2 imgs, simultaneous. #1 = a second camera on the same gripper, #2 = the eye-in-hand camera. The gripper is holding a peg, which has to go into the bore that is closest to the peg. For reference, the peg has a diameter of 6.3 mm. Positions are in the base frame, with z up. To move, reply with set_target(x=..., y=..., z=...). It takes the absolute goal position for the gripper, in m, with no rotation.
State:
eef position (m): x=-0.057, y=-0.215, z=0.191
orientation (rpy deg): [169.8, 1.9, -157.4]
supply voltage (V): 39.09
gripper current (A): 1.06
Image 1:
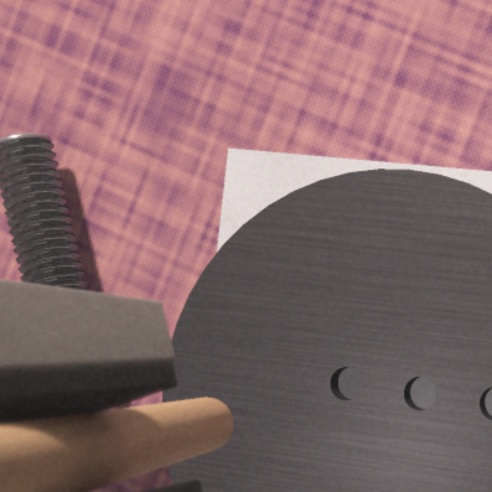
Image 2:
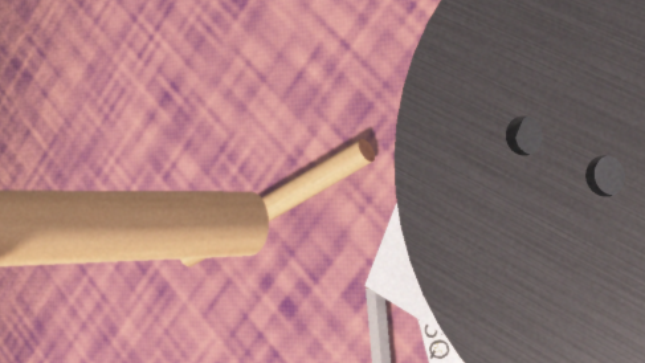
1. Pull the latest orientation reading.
[169.8, 1.9, -157.4]
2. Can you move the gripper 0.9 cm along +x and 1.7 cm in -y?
set_target(x=-0.048, y=-0.232, z=0.191)
